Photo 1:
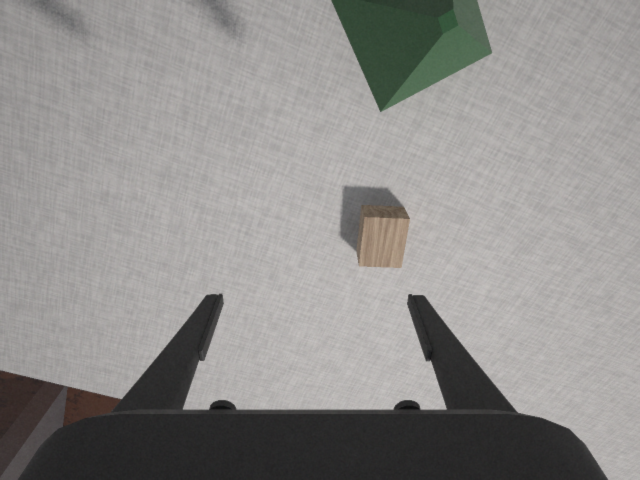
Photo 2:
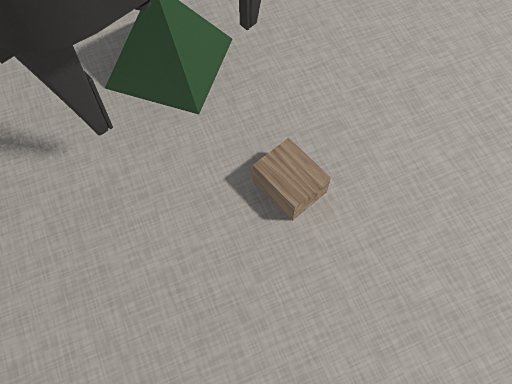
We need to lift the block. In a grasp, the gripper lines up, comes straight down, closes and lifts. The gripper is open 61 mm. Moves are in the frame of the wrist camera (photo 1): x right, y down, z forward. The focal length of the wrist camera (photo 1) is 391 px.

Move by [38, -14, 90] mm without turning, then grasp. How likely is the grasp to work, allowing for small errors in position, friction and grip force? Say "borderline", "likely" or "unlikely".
borderline
